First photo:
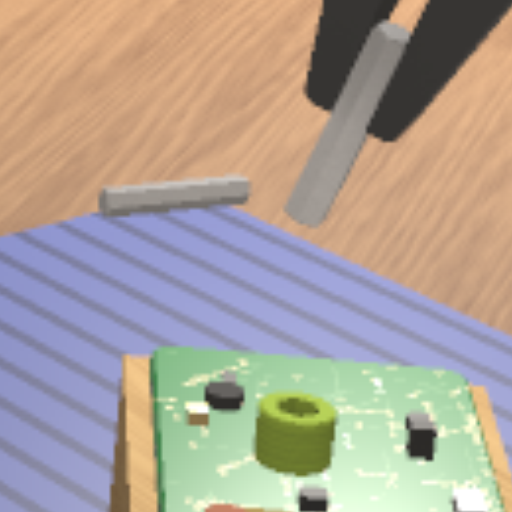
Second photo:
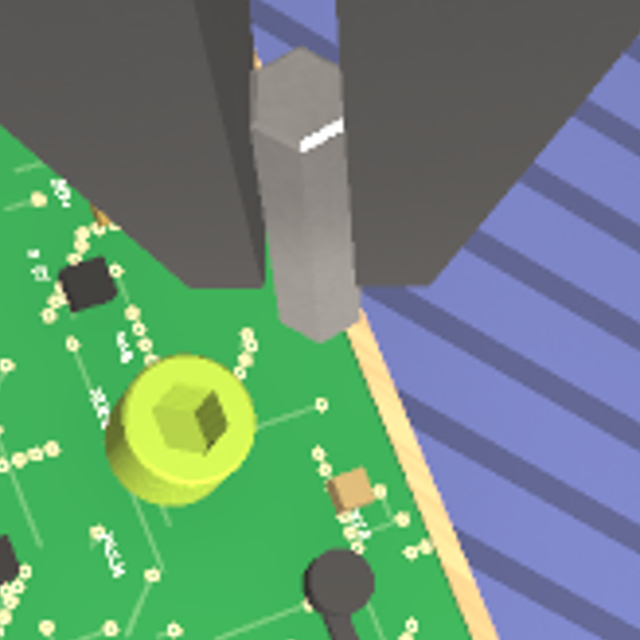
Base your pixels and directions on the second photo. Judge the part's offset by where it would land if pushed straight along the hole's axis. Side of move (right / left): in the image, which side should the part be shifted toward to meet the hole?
Left

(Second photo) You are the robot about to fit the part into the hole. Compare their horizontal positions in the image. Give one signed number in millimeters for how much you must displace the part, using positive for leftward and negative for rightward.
+2.5 mm

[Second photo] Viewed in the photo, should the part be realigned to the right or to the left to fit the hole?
Left

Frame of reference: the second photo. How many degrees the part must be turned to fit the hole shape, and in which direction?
23° counterclockwise

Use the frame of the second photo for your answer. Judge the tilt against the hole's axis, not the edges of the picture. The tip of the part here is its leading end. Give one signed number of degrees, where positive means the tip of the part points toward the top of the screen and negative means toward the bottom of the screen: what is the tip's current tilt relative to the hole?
-2

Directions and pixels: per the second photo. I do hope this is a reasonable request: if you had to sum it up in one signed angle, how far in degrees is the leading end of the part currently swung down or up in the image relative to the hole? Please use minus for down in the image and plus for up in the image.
-2°

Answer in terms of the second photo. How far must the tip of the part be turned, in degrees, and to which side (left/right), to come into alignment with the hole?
18 degrees, left

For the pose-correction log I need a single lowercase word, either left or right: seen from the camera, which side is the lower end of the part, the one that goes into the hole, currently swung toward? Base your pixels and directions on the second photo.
right

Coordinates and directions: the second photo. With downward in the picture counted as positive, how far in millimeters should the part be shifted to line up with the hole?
+0.7 mm

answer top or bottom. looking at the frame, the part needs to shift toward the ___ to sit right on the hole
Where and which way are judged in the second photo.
bottom

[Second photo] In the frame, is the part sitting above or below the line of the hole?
Above
